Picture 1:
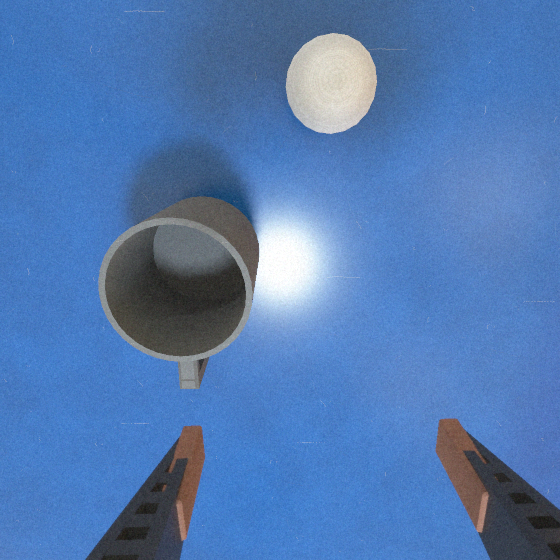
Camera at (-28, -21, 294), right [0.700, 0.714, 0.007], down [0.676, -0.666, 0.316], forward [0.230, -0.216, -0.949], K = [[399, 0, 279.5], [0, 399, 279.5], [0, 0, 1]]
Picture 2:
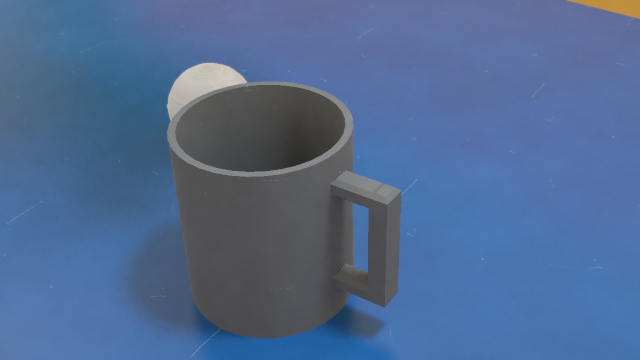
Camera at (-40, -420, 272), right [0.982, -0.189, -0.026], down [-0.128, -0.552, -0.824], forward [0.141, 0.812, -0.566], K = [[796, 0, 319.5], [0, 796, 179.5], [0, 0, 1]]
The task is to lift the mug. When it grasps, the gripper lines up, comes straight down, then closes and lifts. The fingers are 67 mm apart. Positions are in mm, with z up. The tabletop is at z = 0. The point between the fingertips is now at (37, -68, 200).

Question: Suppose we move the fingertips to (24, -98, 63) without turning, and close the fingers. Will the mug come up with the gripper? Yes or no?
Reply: Yes

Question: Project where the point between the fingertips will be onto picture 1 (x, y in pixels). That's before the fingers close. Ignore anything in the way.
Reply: (247, 301)

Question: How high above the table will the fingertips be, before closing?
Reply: 63 mm

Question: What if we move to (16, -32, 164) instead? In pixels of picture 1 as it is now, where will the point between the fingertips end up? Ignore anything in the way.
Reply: (343, 268)

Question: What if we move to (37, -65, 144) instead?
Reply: (311, 342)
